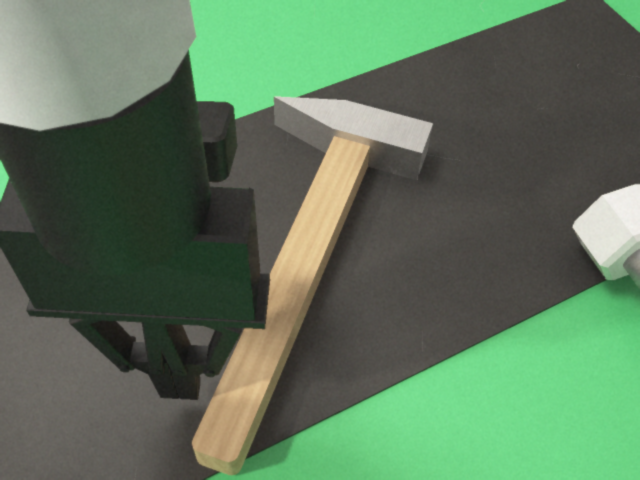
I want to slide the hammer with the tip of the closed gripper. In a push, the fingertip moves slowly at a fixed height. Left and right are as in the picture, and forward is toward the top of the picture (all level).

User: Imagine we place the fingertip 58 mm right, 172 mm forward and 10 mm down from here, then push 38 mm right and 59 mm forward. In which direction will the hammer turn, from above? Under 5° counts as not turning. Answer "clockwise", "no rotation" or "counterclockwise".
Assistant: clockwise
